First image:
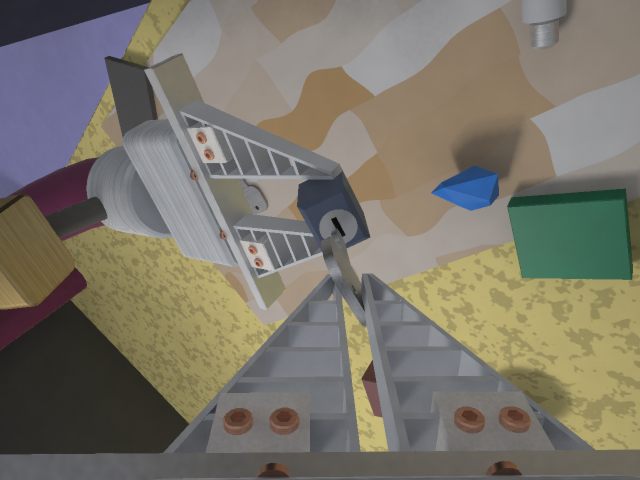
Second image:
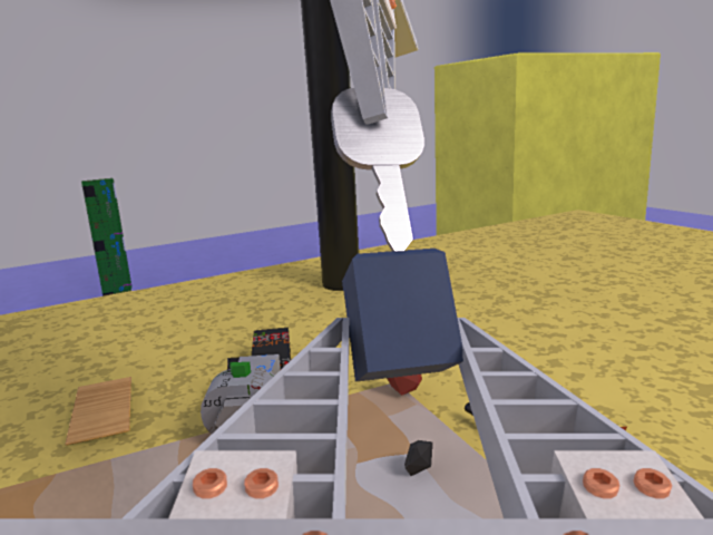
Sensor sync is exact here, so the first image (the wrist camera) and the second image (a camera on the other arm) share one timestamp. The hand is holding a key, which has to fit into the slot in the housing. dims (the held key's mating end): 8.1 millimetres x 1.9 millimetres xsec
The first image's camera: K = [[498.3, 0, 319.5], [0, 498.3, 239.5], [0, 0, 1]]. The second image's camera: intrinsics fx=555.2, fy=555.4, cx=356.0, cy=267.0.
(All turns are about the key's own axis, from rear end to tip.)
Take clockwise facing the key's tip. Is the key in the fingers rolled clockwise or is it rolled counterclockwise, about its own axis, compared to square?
clockwise
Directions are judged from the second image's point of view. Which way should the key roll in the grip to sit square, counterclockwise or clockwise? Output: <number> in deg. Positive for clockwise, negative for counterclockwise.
-30
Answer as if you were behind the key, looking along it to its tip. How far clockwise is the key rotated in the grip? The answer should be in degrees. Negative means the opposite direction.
-30
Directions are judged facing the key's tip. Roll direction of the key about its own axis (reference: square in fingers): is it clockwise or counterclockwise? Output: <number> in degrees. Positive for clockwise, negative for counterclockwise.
30
